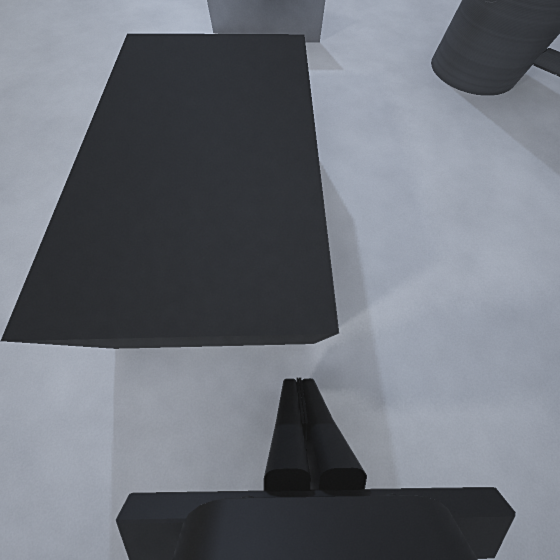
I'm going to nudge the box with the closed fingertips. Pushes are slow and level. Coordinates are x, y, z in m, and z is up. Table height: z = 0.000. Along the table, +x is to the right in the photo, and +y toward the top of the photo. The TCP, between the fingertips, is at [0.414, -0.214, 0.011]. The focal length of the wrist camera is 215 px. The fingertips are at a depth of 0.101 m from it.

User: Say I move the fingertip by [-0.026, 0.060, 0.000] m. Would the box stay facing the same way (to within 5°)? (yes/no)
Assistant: yes

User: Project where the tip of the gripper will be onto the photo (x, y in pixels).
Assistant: [249, 273]

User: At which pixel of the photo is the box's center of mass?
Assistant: [216, 181]

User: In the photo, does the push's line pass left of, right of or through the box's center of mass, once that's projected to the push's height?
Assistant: Through it
